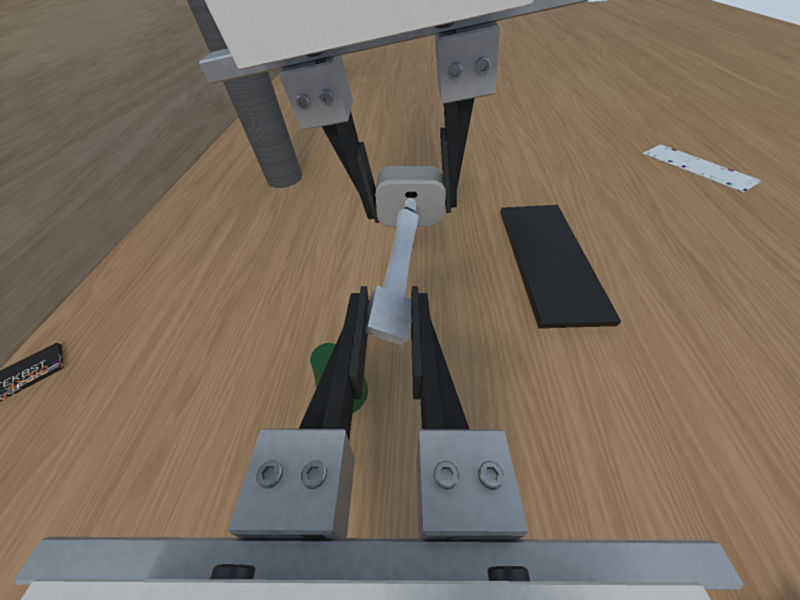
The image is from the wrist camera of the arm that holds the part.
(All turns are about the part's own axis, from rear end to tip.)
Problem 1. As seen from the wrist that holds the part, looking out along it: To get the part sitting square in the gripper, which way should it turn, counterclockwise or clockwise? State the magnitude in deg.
Counterclockwise, 26.4°

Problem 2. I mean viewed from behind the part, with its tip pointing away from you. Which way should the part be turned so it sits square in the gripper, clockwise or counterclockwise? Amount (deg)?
Counterclockwise, 26.4°

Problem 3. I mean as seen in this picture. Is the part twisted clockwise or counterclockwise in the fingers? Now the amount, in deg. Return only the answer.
Clockwise, 26.4°

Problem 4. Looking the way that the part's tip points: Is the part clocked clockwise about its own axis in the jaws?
Yes
